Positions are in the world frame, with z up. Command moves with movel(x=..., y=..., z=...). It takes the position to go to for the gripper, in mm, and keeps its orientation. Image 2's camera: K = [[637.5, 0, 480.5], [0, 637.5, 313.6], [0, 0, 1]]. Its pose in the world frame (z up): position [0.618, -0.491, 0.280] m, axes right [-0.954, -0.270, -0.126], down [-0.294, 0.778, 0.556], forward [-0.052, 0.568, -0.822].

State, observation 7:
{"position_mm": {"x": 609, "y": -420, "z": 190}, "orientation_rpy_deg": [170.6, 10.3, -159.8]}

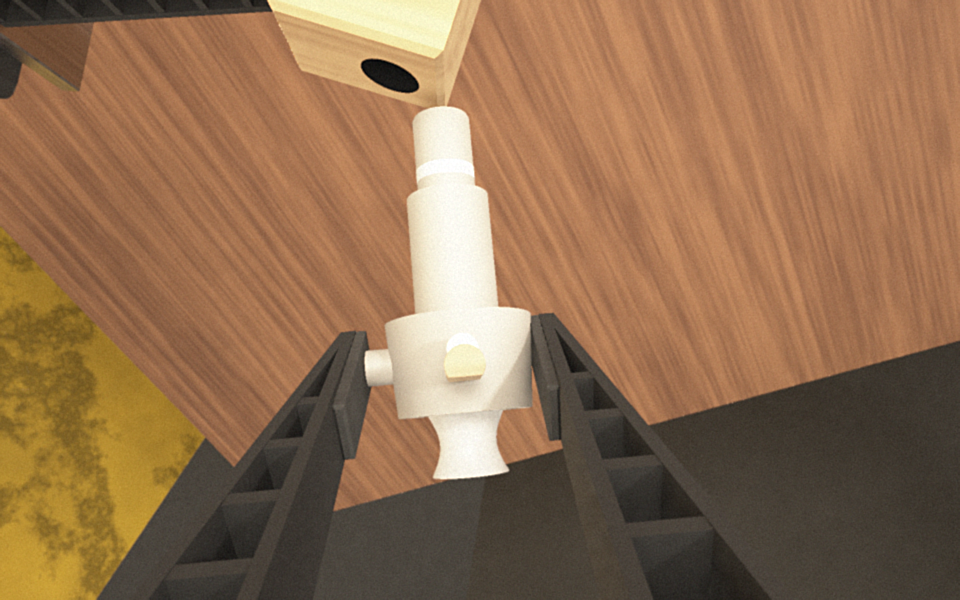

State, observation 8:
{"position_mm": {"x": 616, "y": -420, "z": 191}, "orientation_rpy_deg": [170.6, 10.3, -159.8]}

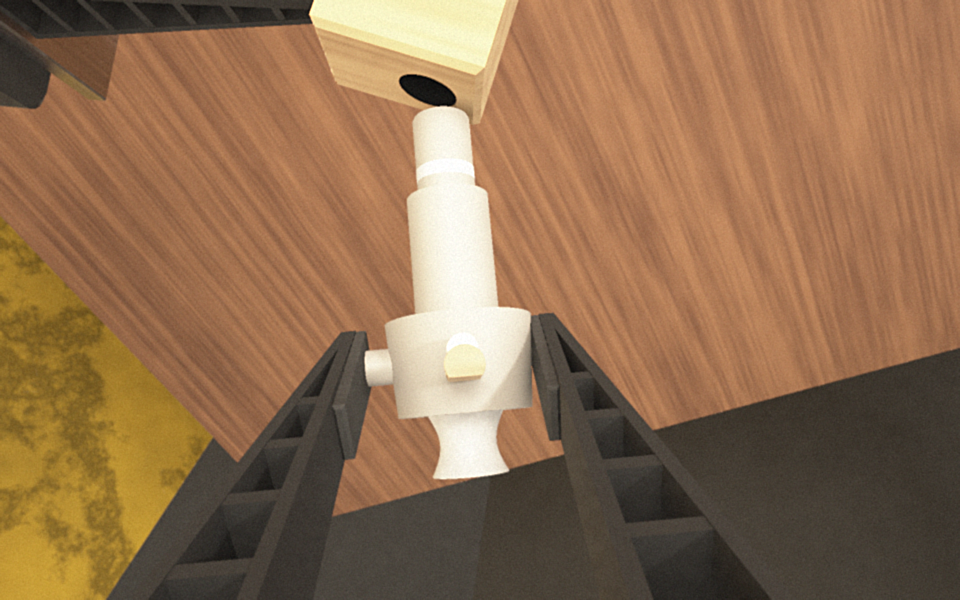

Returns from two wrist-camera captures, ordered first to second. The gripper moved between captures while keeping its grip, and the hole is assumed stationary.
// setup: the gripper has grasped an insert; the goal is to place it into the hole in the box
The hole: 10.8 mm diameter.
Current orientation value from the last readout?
[170.6, 10.3, -159.8]
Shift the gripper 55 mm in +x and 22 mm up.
movel(x=671, y=-420, z=213)
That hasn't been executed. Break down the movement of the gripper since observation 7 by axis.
{"x": 7, "y": 0, "z": 1}
